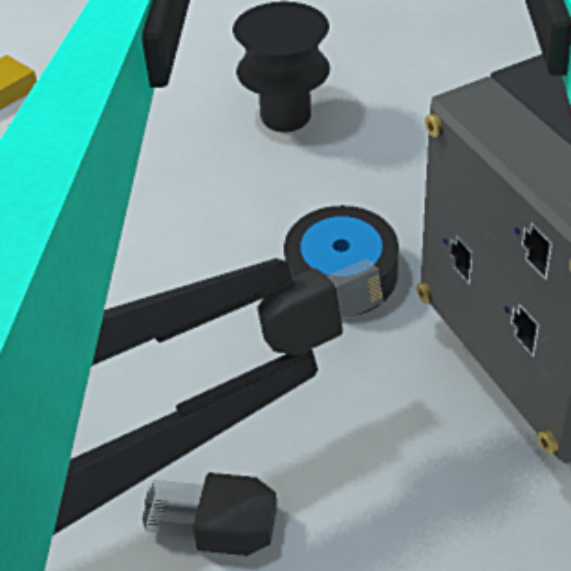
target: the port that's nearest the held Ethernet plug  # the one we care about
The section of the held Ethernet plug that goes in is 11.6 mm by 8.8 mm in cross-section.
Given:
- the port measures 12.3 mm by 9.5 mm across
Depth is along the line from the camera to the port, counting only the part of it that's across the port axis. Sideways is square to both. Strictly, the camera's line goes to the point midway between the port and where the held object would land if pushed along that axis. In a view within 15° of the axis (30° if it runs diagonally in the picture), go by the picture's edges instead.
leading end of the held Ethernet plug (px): (375, 280)
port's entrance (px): (462, 259)
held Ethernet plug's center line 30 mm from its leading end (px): (282, 321)
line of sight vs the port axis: 64°
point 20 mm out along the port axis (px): (405, 286)
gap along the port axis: 26.0 mm
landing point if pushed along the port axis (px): (450, 247)
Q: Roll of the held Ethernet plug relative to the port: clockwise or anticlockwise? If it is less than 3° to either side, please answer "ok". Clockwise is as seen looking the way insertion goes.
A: anticlockwise
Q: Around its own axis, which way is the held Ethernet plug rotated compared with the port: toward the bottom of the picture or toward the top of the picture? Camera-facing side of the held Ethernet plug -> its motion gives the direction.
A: up
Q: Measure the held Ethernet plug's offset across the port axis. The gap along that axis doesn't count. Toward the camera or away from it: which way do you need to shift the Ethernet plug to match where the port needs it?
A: Toward
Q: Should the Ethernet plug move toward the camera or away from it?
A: toward
